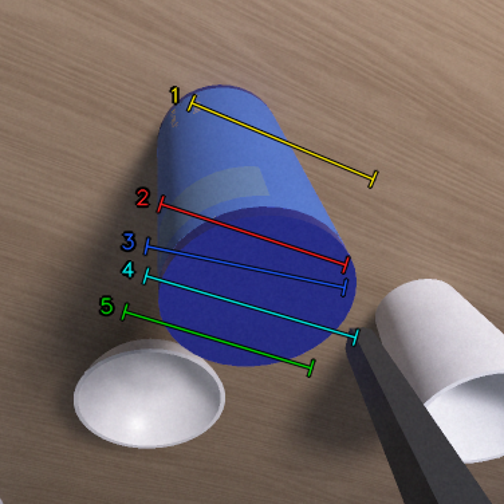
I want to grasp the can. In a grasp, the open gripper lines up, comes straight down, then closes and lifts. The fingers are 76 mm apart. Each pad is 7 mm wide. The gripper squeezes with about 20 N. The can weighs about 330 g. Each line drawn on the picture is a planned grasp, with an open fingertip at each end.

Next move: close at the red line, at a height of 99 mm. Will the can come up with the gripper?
Yes.
